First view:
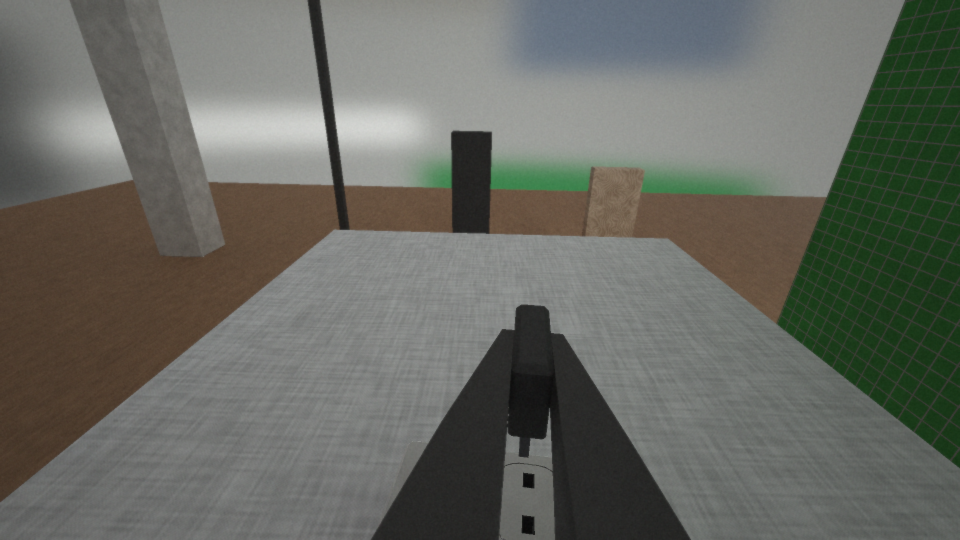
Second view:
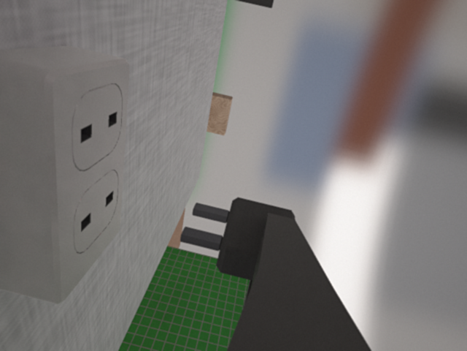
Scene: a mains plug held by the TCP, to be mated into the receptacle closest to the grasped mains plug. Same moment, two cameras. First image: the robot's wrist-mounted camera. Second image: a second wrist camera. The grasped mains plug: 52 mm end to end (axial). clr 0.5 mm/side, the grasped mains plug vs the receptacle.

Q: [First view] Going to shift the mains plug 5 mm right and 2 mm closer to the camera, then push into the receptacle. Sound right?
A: Yes. It's already straight, so go ahead.
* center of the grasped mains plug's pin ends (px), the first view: (524, 430)
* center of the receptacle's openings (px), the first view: (528, 501)
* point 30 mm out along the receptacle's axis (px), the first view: (533, 456)
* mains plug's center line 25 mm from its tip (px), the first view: (528, 385)
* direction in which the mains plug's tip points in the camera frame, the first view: [-0.02, 0.91, 0.41]
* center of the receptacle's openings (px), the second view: (98, 209)
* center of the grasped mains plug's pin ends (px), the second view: (188, 220)
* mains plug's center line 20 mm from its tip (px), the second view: (229, 230)
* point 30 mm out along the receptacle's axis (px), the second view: (159, 224)
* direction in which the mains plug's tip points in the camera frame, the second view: [-0.97, -0.23, 0.03]
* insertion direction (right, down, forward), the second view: [-0.97, -0.23, 0.03]
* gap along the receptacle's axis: 43 mm
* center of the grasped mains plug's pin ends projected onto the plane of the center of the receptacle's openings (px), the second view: (100, 198)
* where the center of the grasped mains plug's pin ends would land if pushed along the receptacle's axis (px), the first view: (518, 496)

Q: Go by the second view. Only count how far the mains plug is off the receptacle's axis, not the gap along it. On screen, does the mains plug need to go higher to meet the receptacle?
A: No

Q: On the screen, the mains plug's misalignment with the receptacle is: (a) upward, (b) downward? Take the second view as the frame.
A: (a) upward
